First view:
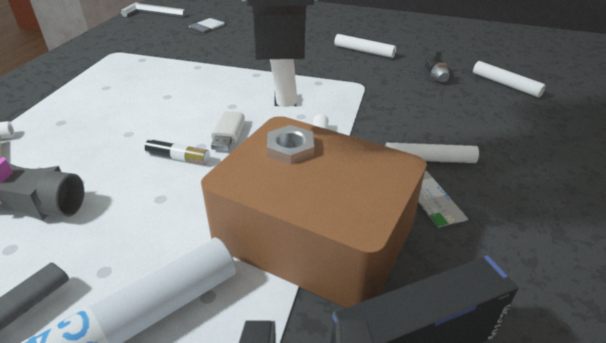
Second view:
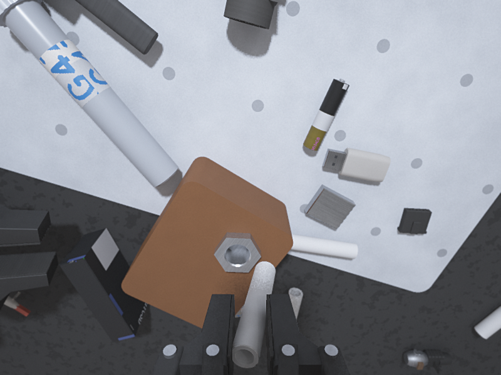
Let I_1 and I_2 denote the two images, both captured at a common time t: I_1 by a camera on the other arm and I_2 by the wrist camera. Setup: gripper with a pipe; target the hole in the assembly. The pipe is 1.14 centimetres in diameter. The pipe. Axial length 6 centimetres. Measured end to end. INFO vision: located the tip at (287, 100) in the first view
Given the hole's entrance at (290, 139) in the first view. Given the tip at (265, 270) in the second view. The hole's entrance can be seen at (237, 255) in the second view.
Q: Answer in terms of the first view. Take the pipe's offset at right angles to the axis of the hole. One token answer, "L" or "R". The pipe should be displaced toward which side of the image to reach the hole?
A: R
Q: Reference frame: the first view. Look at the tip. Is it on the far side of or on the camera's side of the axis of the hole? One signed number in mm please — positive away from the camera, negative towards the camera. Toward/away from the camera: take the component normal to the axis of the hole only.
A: 15.7
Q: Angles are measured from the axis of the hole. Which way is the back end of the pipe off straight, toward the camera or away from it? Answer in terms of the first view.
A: Toward the camera, by 10.3°.
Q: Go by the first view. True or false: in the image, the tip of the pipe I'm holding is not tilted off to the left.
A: True
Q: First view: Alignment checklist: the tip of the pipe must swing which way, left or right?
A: left
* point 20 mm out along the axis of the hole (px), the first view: (289, 106)
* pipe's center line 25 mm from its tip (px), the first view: (282, 60)
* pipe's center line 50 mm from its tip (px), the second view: (249, 337)
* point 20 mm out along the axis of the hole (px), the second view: (236, 277)
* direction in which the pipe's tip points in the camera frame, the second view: [0.17, -0.32, 0.93]
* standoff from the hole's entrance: 14.7 mm
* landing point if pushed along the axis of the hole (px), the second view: (264, 254)
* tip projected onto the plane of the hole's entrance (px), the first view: (287, 123)
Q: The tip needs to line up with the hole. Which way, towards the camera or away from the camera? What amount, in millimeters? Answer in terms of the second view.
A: away, 0.6 mm
